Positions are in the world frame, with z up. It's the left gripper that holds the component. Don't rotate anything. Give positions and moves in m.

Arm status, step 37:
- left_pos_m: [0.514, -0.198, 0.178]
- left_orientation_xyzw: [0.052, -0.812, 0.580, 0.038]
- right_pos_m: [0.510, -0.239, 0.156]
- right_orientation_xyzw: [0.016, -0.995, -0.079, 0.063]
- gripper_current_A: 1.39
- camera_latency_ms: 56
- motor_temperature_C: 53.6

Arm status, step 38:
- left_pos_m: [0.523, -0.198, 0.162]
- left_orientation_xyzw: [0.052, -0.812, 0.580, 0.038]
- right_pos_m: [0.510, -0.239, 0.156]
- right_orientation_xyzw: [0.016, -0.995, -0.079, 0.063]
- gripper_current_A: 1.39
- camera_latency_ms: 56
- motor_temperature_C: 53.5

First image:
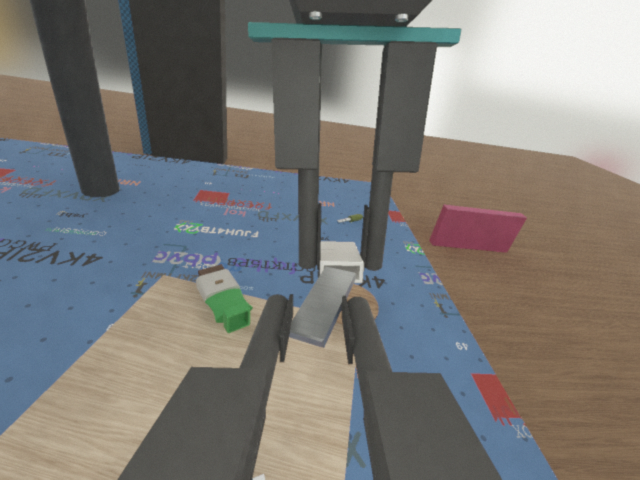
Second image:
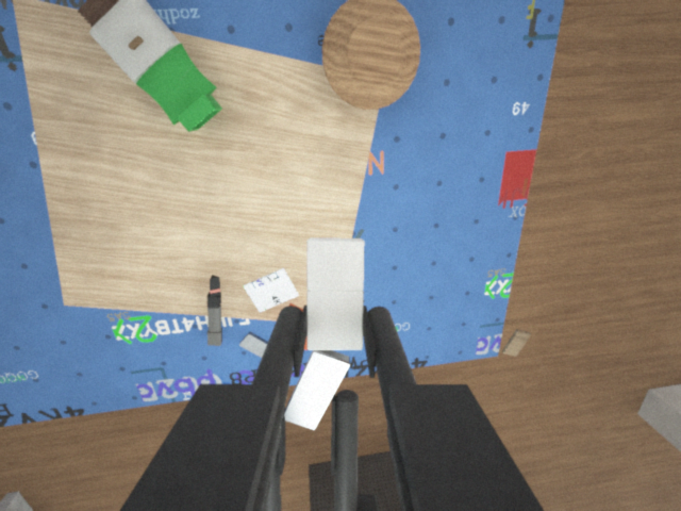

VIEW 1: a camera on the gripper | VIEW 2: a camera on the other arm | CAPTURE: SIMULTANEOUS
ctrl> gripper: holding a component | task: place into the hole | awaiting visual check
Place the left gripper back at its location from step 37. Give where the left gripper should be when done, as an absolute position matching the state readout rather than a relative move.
[0.514, -0.198, 0.178]
